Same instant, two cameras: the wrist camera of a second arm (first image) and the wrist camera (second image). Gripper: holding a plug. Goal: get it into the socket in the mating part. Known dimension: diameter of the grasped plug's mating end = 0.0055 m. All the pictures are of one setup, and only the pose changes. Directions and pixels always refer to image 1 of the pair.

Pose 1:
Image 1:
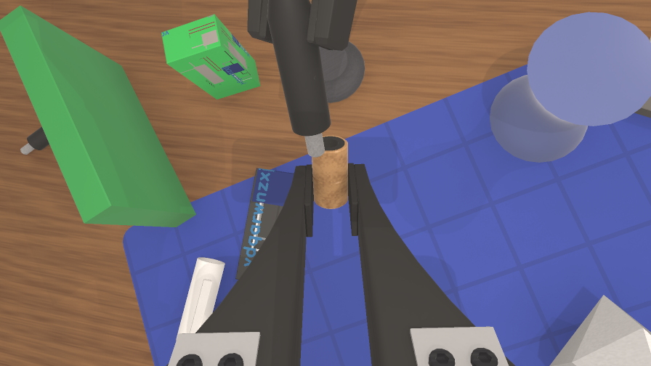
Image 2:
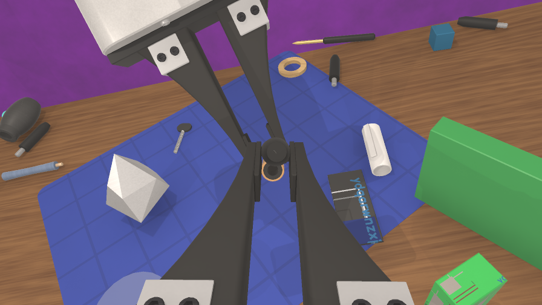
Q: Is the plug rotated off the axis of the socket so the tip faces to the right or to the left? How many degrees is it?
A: right, 6°

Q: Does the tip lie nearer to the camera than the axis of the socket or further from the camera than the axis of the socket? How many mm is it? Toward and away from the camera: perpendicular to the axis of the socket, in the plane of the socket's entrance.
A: nearer, 10.4 mm

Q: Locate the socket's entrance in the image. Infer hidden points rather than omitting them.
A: [329, 143]

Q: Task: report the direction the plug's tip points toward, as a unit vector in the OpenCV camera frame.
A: [0.14, 0.77, 0.63]

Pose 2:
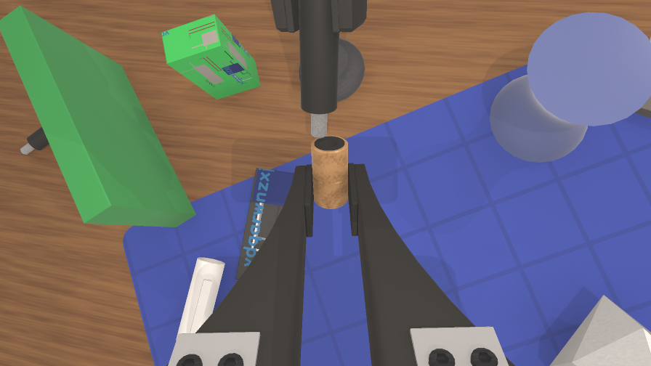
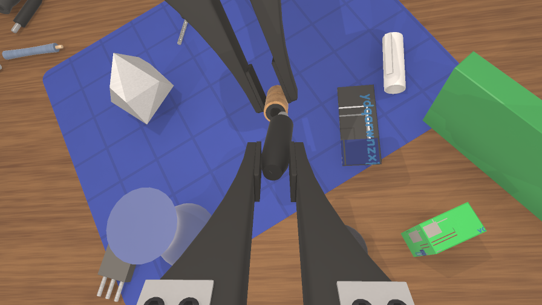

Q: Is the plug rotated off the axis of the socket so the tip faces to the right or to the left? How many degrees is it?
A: left, 2°

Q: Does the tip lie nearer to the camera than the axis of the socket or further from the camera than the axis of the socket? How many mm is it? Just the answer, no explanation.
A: further, 2.0 mm

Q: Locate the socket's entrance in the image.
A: [329, 143]

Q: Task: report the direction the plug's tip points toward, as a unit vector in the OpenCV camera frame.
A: [-0.01, 0.83, 0.55]

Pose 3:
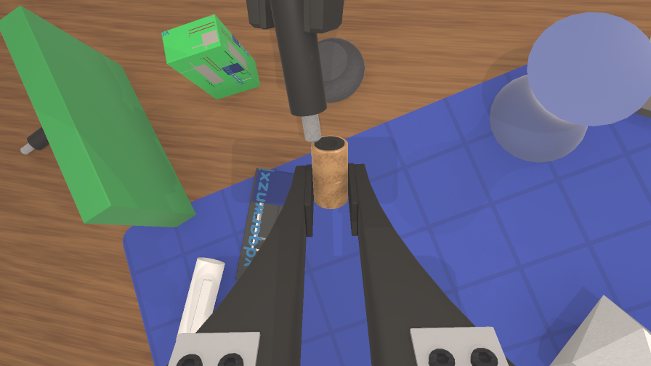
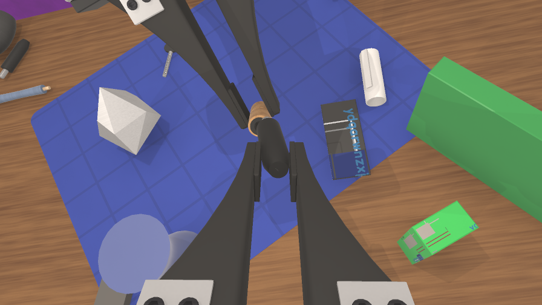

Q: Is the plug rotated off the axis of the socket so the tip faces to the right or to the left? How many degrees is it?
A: right, 6°

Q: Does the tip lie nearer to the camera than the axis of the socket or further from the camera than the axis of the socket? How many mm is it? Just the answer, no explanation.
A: nearer, 2.3 mm

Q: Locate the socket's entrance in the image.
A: [329, 143]

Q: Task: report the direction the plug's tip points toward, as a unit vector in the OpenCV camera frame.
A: [0.14, 0.86, 0.49]
